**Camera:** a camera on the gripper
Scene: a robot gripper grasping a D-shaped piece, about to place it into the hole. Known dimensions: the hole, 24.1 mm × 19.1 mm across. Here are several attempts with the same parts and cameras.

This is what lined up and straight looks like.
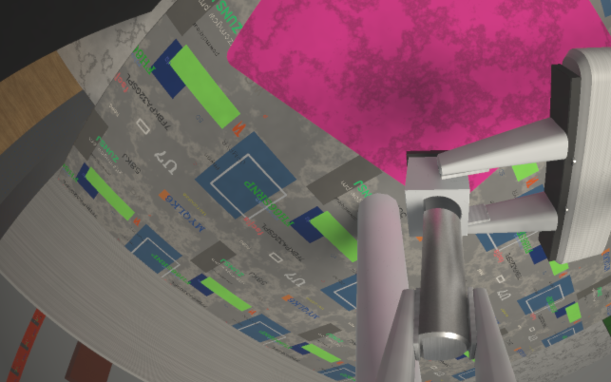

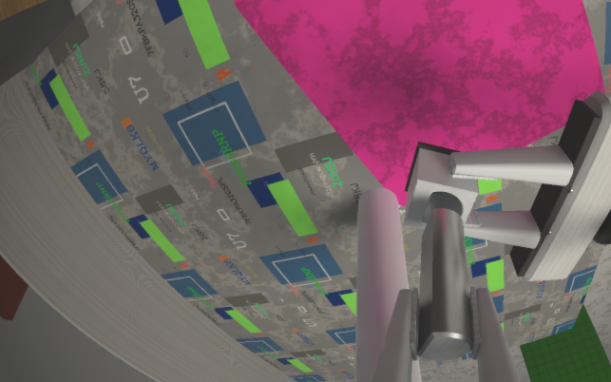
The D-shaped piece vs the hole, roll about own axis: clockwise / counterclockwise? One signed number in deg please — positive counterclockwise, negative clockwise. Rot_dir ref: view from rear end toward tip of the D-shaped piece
-2

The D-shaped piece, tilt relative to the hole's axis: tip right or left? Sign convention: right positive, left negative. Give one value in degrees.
0

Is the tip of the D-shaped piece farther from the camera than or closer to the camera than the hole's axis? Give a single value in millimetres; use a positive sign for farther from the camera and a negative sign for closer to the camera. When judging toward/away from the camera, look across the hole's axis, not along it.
0

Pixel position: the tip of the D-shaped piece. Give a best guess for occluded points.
[440, 224]

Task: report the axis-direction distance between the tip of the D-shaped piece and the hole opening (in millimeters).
11
